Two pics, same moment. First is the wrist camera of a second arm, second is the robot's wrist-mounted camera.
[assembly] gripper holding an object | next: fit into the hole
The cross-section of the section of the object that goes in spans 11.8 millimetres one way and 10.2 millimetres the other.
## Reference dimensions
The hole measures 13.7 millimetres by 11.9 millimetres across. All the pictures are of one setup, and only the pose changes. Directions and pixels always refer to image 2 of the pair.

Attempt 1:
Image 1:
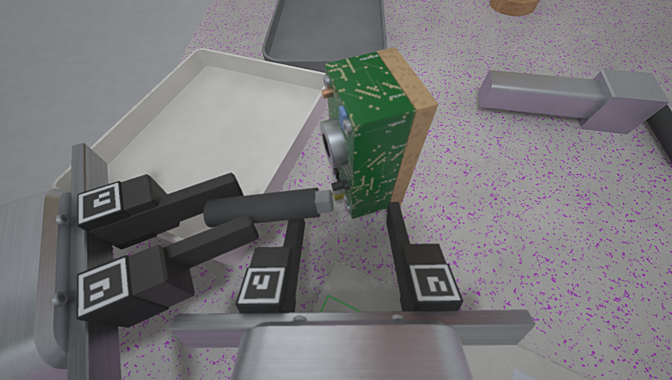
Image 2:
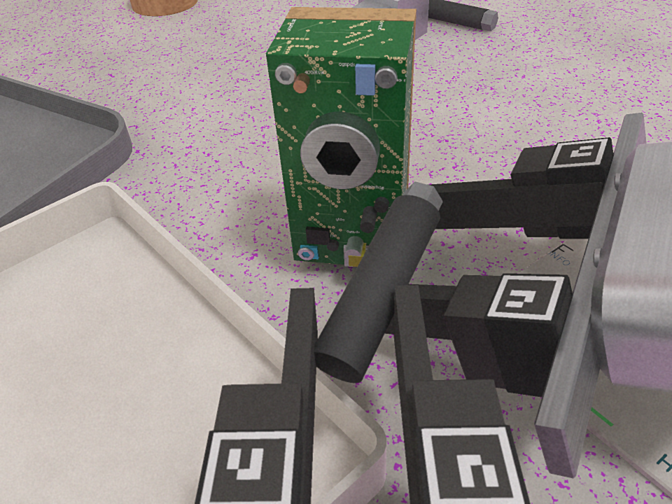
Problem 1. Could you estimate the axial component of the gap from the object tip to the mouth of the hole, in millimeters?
6 mm

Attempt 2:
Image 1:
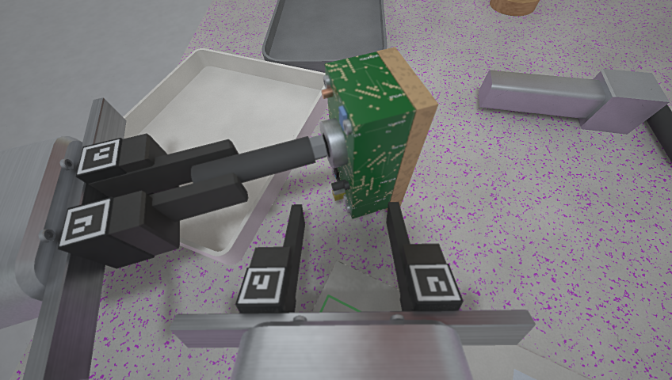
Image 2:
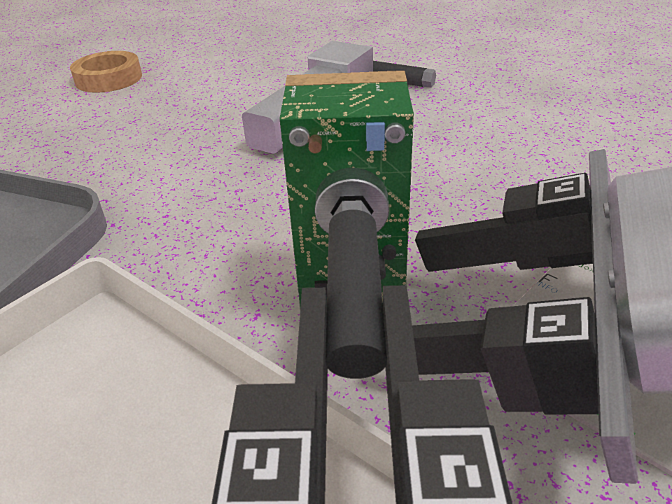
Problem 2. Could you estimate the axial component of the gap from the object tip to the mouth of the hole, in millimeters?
1 mm

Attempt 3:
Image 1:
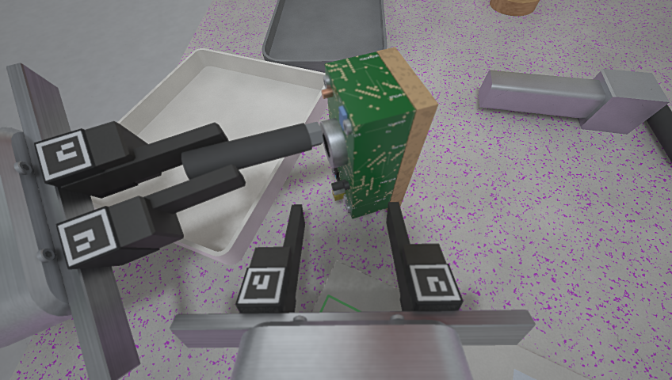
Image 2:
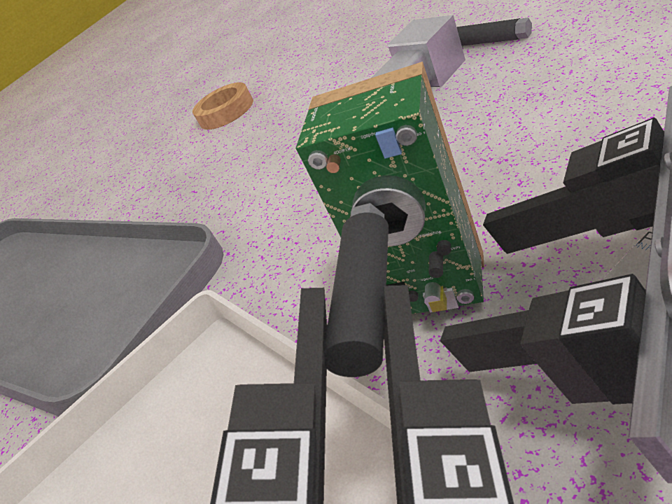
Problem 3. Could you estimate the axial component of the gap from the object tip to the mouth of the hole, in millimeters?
1 mm

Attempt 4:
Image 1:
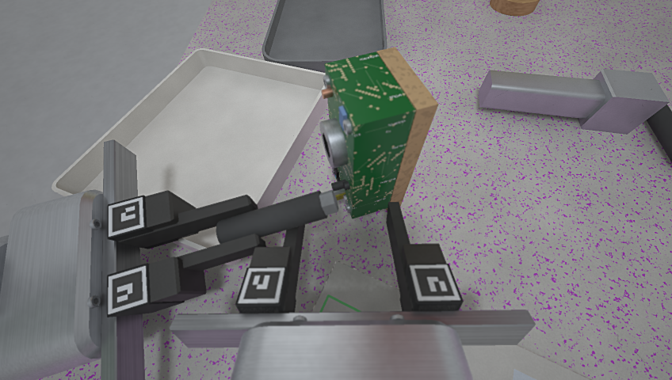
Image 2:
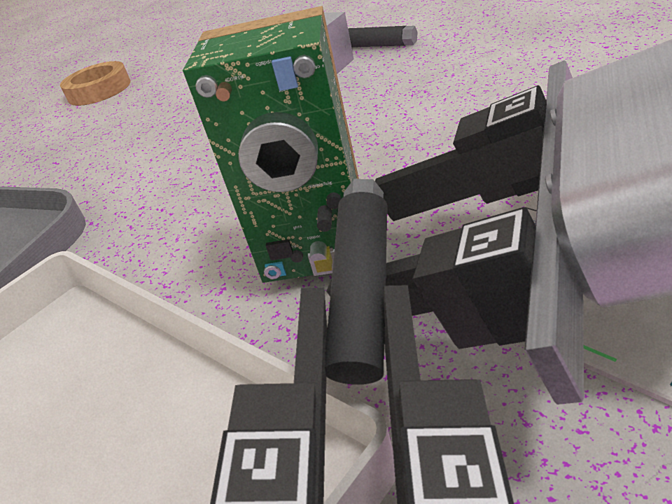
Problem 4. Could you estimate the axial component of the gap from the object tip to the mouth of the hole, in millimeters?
3 mm

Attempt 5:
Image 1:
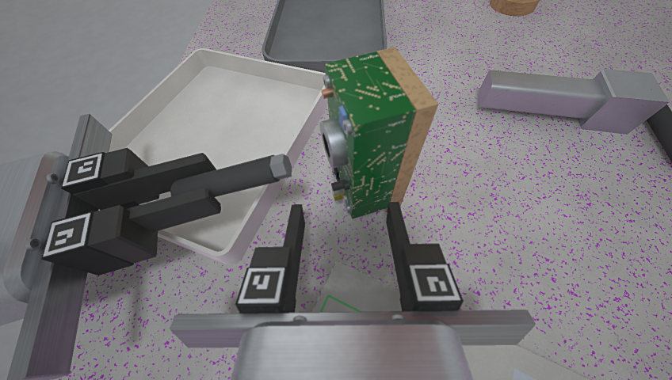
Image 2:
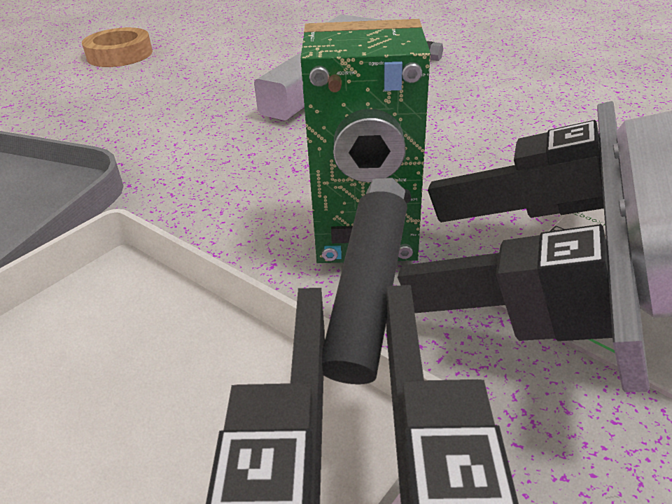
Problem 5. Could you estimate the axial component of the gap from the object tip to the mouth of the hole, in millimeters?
21 mm
